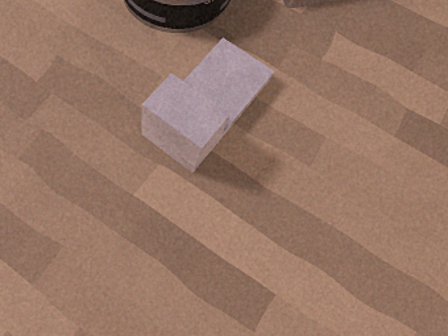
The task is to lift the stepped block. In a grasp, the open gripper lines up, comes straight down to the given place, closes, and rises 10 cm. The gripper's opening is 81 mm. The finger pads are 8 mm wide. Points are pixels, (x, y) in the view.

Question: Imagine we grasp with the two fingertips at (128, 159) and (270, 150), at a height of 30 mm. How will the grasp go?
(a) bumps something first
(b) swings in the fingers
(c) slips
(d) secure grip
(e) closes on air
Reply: c
